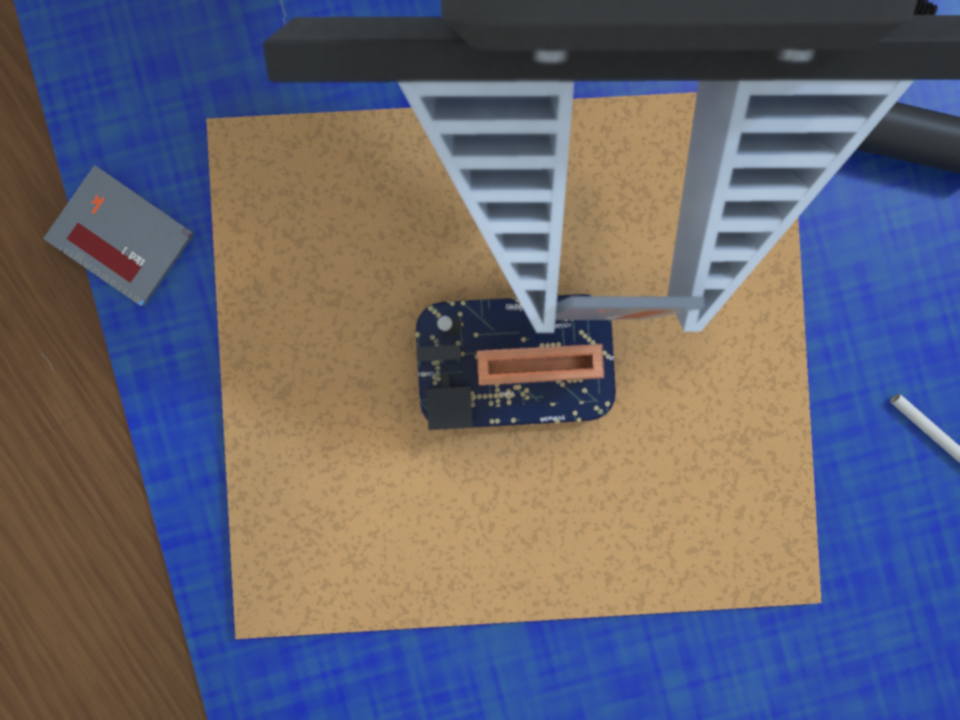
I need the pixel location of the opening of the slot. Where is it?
(540, 364)
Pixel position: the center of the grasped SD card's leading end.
(591, 315)
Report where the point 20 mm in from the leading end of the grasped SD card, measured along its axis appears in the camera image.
(618, 308)
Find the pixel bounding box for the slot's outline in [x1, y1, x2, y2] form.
[488, 354, 593, 374]
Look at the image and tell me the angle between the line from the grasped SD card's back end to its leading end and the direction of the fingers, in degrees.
55.3
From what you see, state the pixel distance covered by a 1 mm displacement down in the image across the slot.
4.2
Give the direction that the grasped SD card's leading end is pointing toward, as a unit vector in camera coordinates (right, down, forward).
[-0.10, 0.01, 0.99]
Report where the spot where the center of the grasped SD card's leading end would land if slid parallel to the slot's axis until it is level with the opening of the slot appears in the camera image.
(582, 319)
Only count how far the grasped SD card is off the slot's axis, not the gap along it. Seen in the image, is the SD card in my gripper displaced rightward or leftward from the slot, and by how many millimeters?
Rightward, 10 mm
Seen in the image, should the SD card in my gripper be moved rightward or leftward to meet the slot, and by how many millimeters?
Leftward, 10 mm
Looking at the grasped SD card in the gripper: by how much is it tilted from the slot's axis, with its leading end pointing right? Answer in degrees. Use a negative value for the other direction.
-5.4
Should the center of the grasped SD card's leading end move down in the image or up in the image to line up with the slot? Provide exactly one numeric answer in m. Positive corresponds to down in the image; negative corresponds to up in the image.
0.011
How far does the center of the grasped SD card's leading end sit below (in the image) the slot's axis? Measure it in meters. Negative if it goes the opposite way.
-0.011
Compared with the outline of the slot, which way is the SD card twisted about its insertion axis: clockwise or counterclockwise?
It's twisted clockwise.
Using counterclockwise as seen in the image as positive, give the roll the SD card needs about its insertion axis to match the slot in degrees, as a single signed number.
2.9
